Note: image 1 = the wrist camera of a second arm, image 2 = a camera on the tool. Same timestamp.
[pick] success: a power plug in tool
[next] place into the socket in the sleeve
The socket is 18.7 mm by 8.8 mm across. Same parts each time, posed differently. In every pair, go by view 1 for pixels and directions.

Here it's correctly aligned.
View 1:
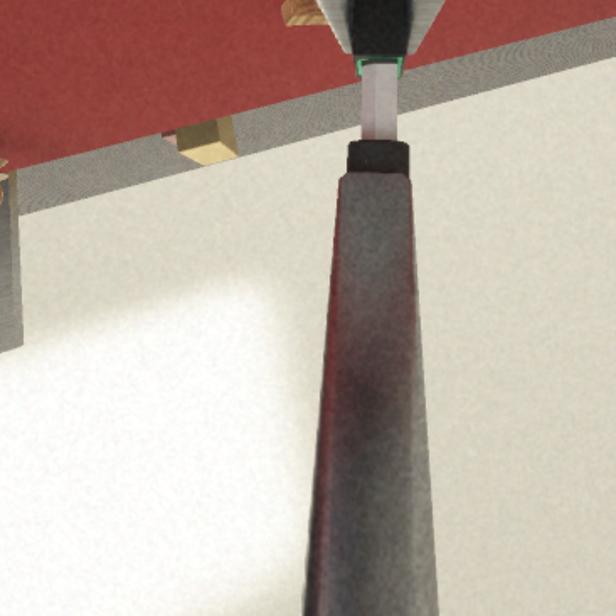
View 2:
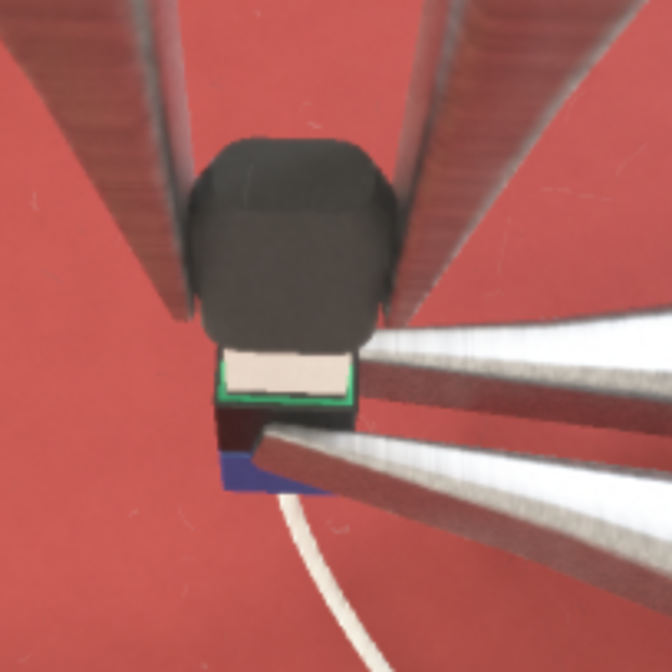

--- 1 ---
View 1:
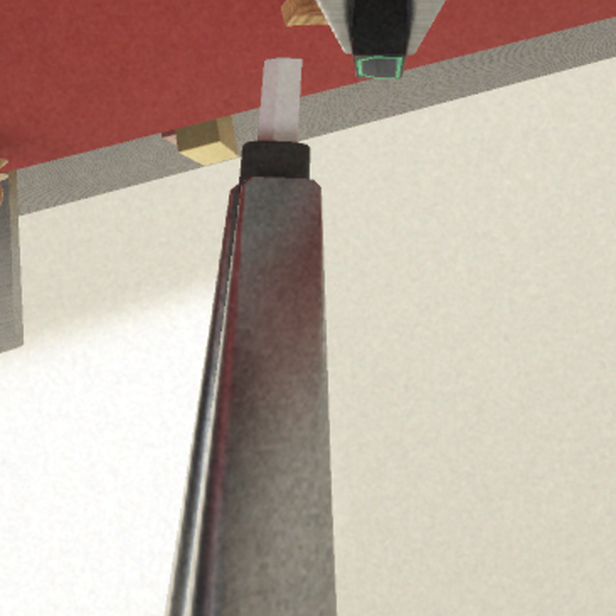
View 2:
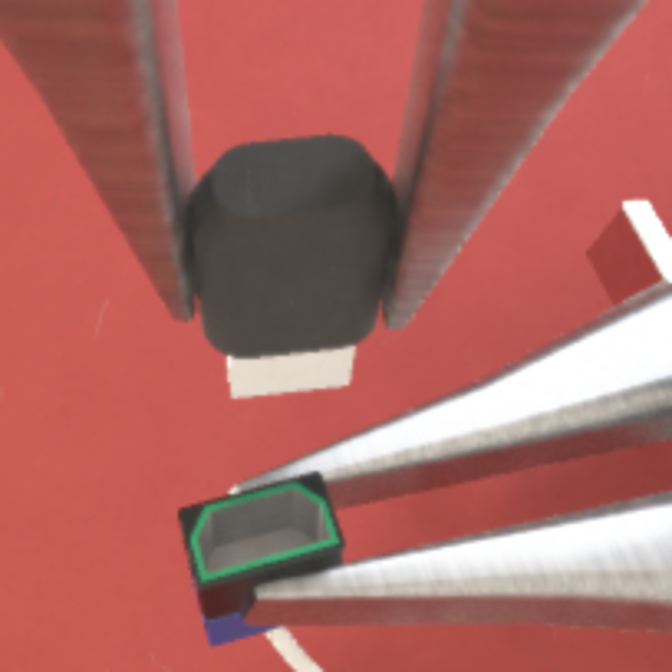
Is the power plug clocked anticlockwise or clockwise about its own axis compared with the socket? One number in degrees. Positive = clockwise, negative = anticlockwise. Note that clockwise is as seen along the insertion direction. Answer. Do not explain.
9.3
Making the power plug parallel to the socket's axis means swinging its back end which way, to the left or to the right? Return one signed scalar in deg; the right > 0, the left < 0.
0.0
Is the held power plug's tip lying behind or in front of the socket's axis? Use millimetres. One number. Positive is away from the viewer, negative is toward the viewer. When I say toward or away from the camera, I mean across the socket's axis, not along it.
-8.8

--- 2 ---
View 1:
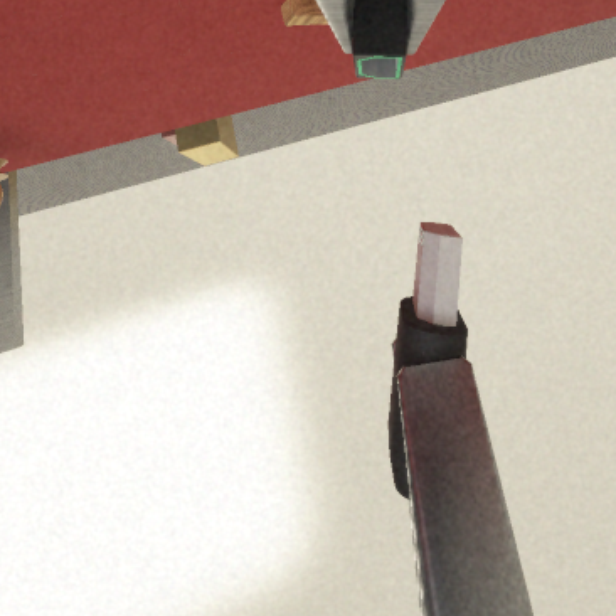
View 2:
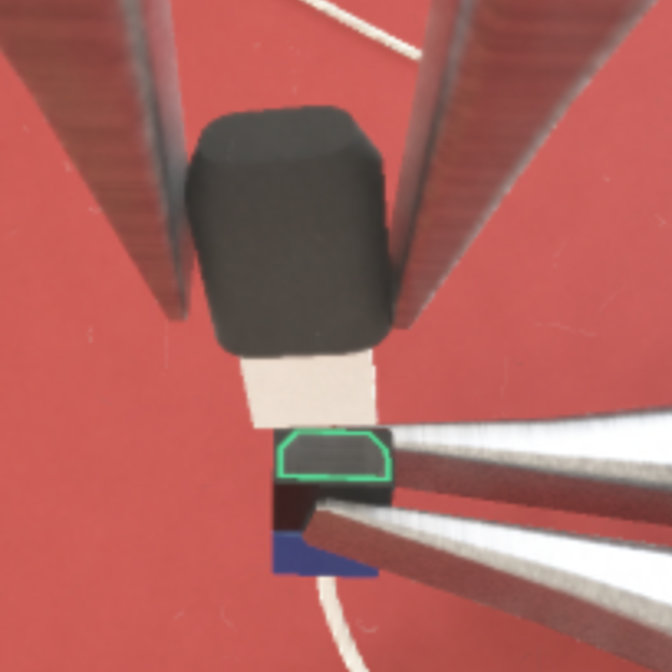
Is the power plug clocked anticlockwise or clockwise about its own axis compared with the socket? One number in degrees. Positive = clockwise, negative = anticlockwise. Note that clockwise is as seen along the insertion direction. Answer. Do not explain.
0.7
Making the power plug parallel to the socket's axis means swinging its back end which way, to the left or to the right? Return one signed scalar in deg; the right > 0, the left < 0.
6.4
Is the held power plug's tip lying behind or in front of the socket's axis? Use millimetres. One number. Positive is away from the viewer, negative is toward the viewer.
5.5

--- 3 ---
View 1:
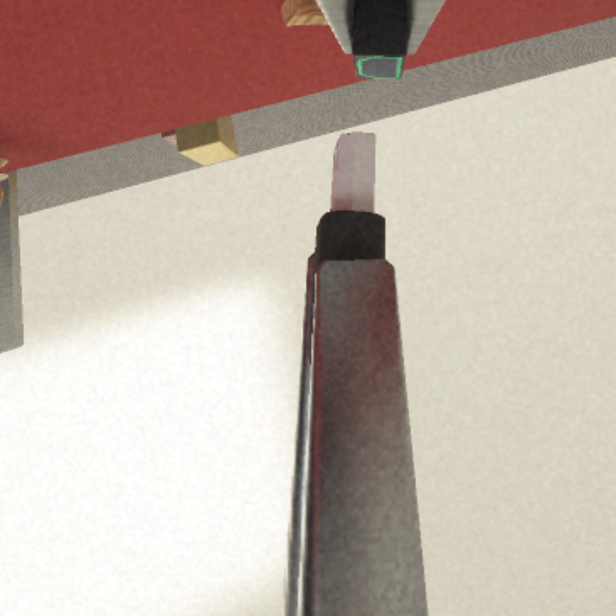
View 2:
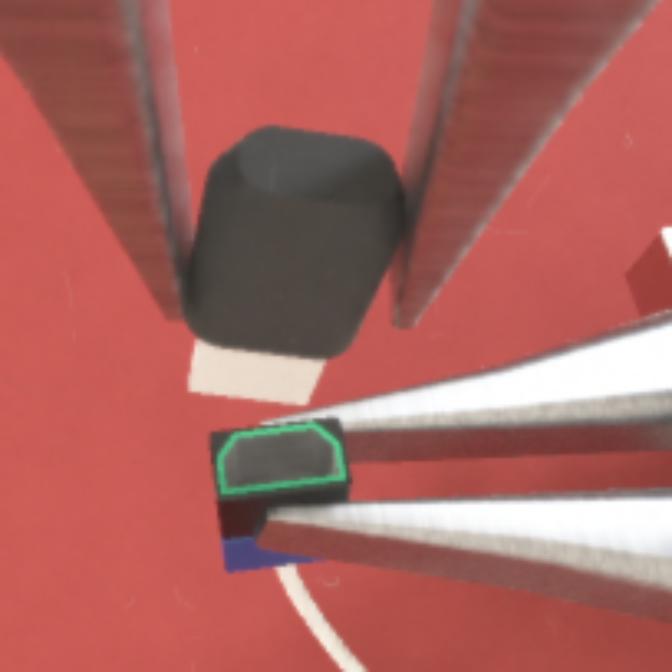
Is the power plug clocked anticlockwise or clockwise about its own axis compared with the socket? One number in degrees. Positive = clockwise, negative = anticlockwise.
10.1
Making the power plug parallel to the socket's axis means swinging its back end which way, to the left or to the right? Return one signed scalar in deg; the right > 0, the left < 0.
0.7
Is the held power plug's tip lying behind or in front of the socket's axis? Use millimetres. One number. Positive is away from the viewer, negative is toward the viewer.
4.0

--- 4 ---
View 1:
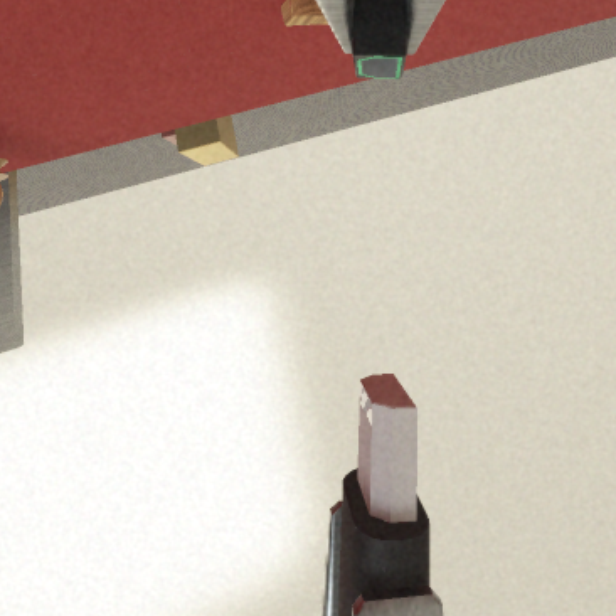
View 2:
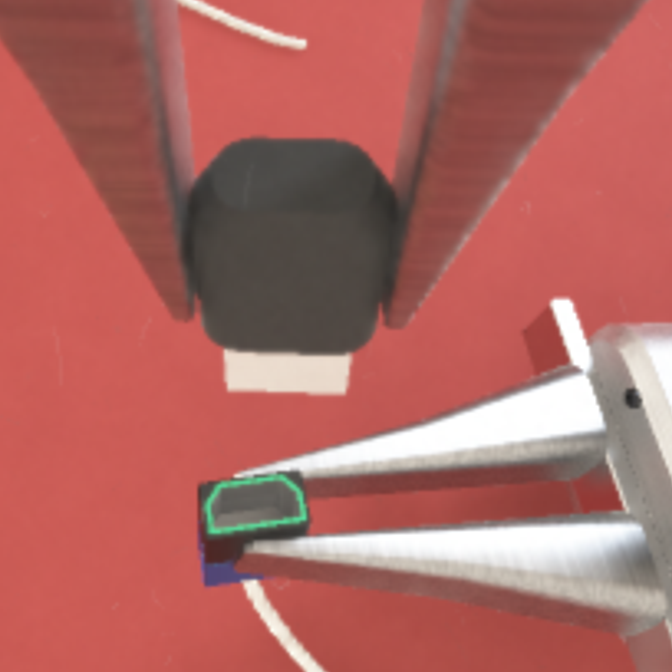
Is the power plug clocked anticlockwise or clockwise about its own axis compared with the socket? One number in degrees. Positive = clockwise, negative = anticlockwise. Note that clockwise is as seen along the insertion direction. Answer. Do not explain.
12.4
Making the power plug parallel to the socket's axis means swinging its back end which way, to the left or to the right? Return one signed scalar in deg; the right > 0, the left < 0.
0.8
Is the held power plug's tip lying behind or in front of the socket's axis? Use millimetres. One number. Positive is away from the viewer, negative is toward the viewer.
-1.1
